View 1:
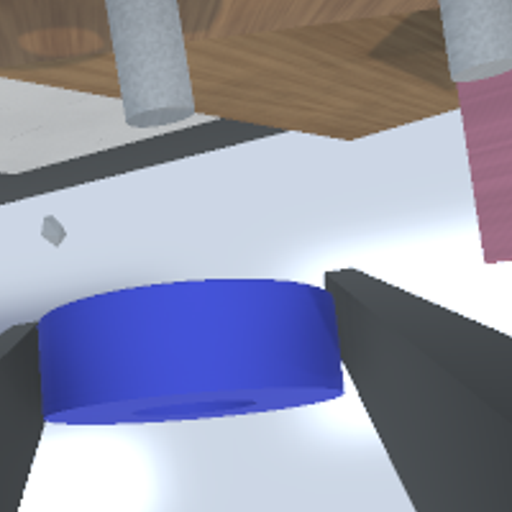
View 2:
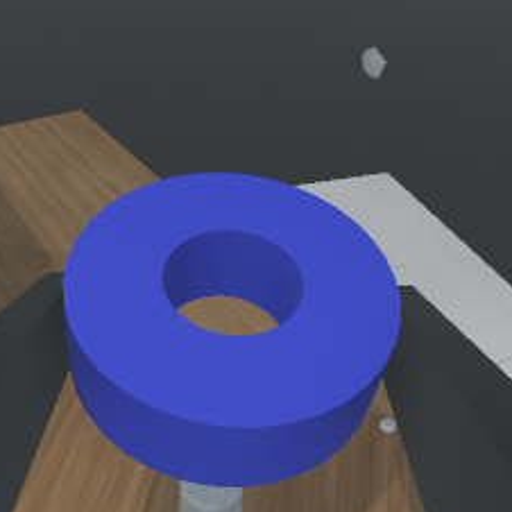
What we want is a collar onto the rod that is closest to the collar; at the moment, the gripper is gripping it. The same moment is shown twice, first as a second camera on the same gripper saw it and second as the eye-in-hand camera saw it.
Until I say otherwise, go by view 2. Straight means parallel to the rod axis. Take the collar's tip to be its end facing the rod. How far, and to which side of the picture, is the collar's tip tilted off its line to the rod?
4° to the left
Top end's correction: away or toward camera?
away
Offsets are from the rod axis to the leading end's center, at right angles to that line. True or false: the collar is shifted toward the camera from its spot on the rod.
False
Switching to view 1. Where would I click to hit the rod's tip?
[160, 117]
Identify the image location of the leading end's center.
[185, 315]
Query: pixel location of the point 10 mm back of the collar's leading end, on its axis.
[190, 368]
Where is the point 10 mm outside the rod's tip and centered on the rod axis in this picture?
[169, 171]
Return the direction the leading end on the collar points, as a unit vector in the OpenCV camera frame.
[-0.08, -0.99, 0.15]
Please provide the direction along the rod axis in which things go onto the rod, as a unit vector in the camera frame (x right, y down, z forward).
[-0.17, -0.99, -0.04]
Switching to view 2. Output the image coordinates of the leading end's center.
[223, 344]
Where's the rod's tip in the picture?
[211, 483]
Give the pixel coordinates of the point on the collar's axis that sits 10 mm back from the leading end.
[228, 308]
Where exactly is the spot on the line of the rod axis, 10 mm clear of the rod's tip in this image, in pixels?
[212, 450]
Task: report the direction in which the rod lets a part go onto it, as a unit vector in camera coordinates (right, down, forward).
[-0.01, 0.84, 0.54]
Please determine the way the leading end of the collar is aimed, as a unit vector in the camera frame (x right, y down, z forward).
[-0.07, 0.72, 0.69]
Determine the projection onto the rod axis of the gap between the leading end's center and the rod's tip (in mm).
36.5
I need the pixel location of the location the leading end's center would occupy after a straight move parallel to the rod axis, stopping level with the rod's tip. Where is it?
[219, 478]
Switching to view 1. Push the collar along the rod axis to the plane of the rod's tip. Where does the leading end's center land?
[152, 120]
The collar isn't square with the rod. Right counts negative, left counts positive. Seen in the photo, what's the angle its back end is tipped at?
4°
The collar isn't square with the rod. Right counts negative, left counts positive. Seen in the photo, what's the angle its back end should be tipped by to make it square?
-4°
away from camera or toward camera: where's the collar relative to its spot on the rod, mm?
away from camera, 1.4 mm
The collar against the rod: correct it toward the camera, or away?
toward the camera
